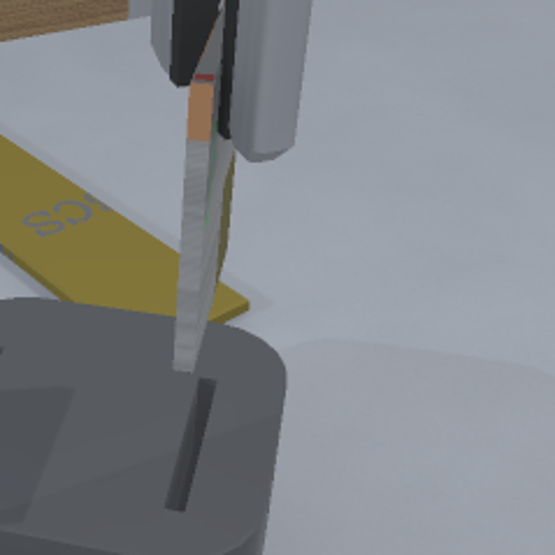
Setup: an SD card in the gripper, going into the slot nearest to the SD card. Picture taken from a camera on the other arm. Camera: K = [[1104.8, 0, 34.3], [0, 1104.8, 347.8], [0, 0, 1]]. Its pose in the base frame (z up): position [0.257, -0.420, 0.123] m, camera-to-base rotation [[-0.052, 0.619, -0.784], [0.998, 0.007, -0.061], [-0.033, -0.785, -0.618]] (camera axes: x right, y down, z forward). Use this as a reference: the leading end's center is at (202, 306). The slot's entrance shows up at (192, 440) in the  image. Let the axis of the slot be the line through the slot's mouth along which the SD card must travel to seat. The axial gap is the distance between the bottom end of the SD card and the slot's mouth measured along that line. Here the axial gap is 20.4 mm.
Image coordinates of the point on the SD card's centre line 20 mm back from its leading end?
(214, 145)
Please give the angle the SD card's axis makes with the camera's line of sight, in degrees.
54.1
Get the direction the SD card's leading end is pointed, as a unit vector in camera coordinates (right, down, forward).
[0.03, 0.79, 0.62]
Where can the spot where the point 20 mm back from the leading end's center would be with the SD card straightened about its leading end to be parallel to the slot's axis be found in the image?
(214, 145)
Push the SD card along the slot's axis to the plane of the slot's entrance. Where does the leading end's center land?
(191, 440)
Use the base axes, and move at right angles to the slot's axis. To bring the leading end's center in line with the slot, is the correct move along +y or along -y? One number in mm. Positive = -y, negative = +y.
0
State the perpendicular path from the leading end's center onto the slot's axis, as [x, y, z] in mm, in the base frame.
[0.0, 0.0, 0.0]
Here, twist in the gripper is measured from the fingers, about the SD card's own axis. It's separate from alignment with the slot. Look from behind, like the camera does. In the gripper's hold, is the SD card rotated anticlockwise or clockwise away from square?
It's rotated clockwise by 31.9 degrees.
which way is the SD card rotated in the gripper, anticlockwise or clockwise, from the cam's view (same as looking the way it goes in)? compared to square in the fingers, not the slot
clockwise
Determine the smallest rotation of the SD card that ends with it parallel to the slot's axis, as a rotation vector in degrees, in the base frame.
[0, 0, 0]
